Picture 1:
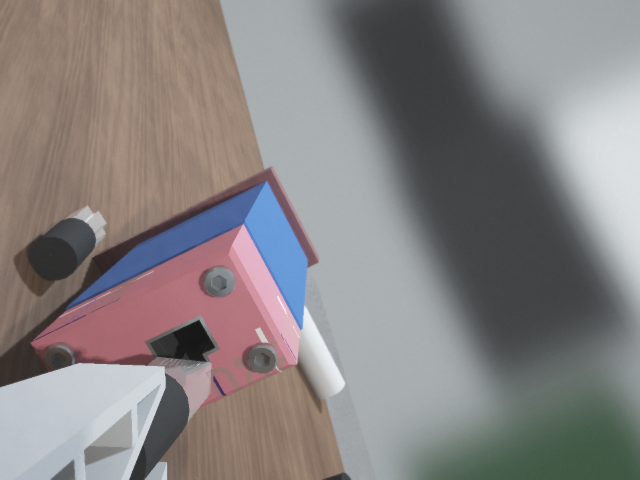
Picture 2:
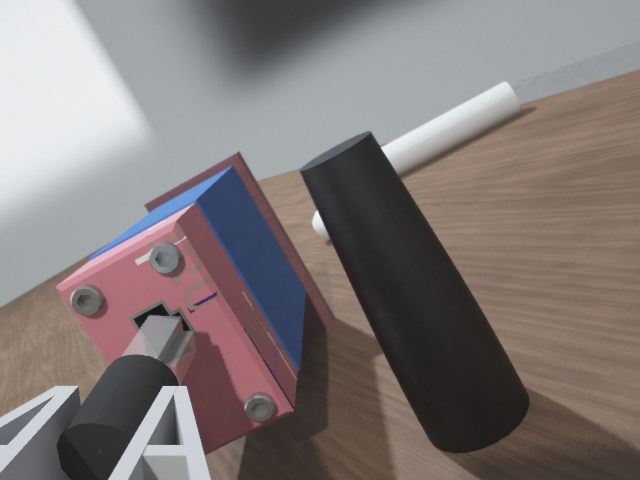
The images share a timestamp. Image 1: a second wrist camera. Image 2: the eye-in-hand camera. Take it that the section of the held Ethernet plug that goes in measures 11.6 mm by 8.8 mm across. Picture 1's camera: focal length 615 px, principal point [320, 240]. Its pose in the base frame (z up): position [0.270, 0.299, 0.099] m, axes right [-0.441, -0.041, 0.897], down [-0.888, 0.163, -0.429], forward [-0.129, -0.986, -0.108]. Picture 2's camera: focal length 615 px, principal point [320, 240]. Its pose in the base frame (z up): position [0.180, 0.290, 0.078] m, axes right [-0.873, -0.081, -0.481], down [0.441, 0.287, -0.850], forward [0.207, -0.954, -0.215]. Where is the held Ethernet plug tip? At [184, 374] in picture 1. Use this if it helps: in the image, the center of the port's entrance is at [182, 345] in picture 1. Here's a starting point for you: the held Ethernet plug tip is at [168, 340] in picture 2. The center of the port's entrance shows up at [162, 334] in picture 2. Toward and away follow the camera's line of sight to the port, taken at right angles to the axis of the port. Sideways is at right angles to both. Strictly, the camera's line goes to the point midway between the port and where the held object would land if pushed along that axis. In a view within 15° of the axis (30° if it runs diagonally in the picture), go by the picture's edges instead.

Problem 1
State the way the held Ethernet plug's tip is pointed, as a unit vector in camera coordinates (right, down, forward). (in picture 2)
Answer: [0.08, -0.38, 0.92]
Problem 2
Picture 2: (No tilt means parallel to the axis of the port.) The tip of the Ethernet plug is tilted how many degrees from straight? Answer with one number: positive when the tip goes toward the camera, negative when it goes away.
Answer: +9.6°
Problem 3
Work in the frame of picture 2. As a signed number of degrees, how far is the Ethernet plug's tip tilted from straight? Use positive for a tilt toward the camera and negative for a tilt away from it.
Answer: +9.6°
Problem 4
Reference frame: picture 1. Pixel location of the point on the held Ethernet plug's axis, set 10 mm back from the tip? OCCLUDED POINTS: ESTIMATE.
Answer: [165, 393]
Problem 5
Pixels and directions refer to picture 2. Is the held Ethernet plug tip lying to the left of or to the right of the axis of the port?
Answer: right
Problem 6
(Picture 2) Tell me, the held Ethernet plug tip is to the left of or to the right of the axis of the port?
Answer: right
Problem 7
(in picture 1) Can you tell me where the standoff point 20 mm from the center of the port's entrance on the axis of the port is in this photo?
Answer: [159, 389]
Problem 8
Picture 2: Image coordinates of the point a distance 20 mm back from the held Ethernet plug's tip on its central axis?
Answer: [133, 401]
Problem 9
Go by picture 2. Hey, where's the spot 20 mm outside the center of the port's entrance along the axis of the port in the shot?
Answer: [135, 377]
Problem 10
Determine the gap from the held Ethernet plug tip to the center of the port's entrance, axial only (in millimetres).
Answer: 7.4 mm
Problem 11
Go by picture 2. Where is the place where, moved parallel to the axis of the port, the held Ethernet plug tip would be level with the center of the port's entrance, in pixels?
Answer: [176, 326]
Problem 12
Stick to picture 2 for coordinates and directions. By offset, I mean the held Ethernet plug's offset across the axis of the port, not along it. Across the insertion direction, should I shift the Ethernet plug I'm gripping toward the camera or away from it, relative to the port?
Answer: I should shift it away from the camera.
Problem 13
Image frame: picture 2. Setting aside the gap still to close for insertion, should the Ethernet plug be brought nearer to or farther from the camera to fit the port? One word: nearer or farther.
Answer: farther
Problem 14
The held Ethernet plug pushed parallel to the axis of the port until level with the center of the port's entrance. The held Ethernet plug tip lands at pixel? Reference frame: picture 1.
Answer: [191, 358]
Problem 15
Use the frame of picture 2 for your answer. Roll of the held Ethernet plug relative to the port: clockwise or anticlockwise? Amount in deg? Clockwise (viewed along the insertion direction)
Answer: clockwise, 28.7 degrees
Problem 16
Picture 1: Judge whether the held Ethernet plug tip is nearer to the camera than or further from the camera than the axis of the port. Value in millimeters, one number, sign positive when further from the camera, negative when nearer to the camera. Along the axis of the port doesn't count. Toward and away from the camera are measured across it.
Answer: 2.0
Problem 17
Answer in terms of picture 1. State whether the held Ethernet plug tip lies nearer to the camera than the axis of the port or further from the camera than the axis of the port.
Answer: further
